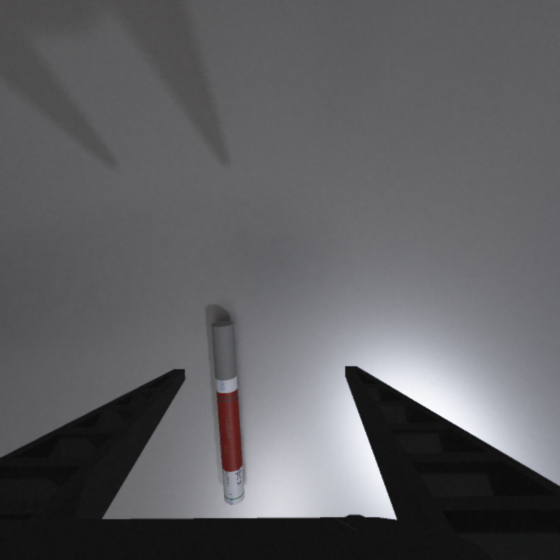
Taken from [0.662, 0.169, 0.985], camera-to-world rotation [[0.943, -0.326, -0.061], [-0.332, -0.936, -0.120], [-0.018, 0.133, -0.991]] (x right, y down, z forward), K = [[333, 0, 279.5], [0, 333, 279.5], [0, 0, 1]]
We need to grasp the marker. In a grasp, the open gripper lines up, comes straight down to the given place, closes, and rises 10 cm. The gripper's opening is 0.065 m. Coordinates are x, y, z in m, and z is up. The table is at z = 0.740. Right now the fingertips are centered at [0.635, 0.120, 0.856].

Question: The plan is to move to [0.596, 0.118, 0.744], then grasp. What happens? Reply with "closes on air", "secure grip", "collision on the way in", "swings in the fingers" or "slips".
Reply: secure grip
